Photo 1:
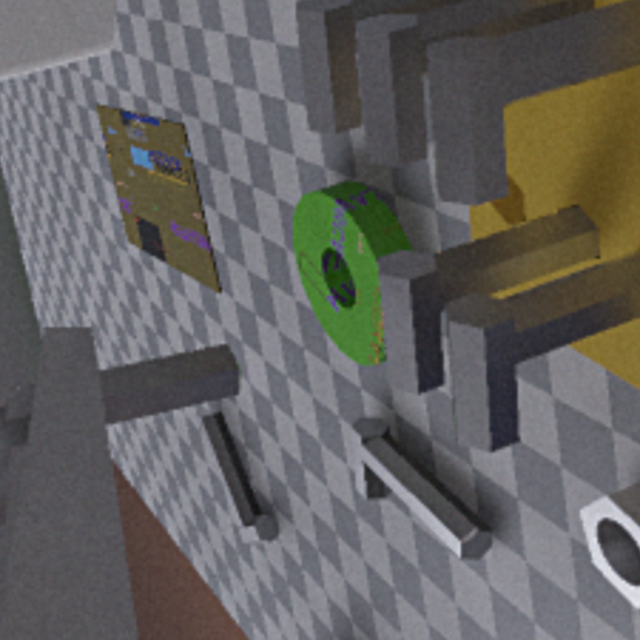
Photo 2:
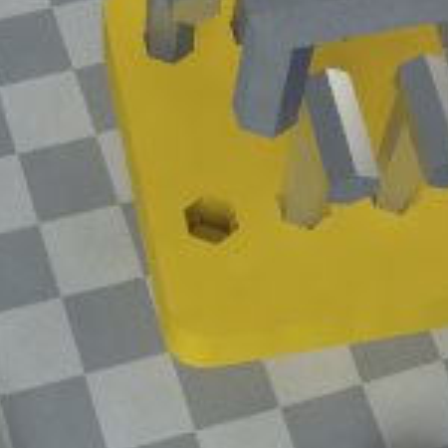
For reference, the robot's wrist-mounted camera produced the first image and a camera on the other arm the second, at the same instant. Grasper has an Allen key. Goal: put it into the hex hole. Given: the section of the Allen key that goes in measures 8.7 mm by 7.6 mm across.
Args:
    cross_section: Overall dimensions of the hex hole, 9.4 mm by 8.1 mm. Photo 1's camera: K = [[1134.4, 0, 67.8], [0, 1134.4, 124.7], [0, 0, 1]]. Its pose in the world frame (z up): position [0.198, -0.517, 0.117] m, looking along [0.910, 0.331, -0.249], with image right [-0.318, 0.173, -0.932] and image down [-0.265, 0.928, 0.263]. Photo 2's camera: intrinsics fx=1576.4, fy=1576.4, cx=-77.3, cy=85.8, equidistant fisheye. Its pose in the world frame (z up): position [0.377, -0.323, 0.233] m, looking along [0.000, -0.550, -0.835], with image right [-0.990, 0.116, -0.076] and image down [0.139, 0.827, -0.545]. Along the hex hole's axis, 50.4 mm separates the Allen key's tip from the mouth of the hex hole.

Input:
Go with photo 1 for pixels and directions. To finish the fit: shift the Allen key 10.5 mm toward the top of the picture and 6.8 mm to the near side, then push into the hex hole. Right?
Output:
Not yet. Swing the Allen key's tail end 6° toward the bottom of the picture and 10° to the far side, pivoting on its tip. Then make that move, and slide it straight in.
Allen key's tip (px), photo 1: (228,369)
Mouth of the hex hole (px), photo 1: (507,199)
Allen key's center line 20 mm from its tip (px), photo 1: (107,396)
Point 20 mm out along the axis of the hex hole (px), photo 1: (397,235)
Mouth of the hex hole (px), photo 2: (211,218)
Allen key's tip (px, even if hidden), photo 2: (263,117)
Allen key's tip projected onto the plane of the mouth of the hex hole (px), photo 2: (227,289)
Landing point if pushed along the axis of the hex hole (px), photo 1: (510,269)
